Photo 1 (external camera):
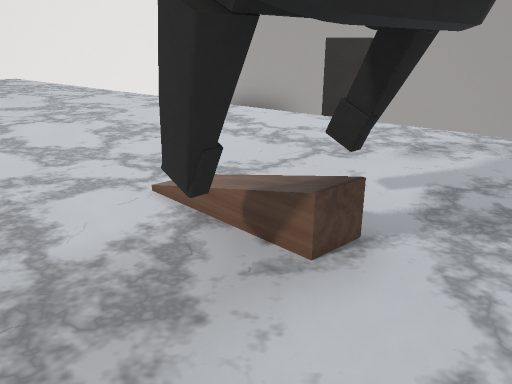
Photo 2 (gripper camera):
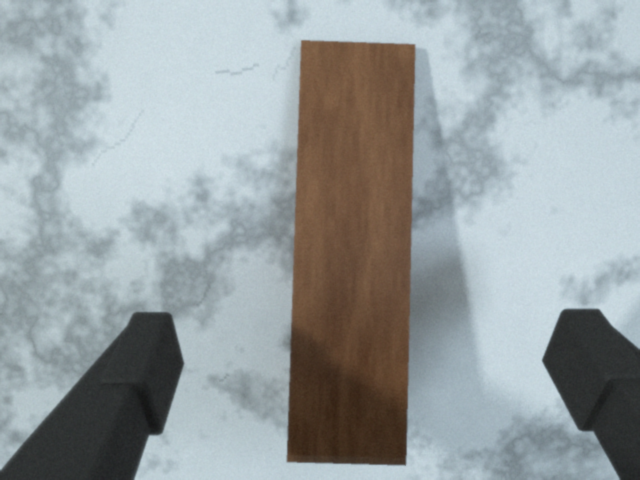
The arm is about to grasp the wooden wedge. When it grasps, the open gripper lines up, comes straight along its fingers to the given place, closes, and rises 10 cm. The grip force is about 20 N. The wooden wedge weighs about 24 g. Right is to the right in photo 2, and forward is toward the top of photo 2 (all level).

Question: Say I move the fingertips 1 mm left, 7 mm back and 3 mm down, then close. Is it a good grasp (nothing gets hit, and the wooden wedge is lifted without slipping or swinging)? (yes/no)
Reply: no

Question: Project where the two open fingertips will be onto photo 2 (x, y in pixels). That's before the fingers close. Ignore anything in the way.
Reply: (179, 362) and (533, 359)

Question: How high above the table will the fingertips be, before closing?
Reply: 24 mm

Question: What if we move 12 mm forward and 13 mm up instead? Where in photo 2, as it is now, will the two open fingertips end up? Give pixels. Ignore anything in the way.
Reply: (155, 301) and (588, 297)

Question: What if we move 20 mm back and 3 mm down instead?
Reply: (186, 415) and (537, 412)

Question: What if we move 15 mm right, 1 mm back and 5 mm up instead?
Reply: (244, 353) and (631, 350)
